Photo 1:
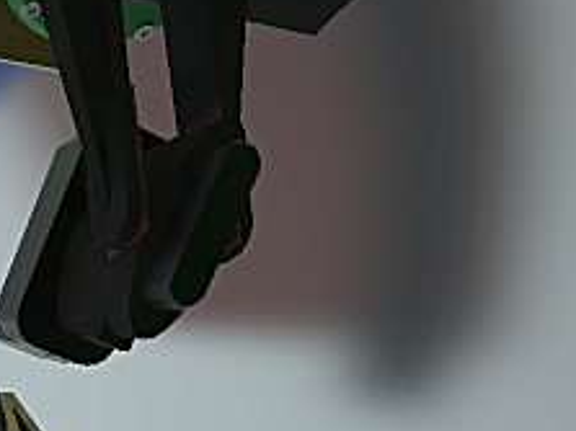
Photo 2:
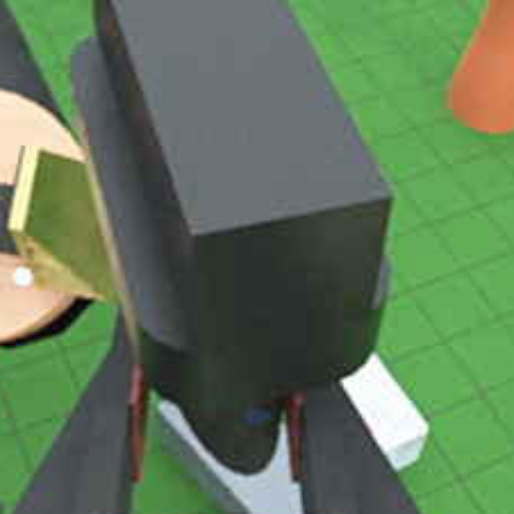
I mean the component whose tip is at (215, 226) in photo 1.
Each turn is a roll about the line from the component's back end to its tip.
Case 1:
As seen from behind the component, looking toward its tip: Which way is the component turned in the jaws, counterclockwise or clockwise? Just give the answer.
counterclockwise
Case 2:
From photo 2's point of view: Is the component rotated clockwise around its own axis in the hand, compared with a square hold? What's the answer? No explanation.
no
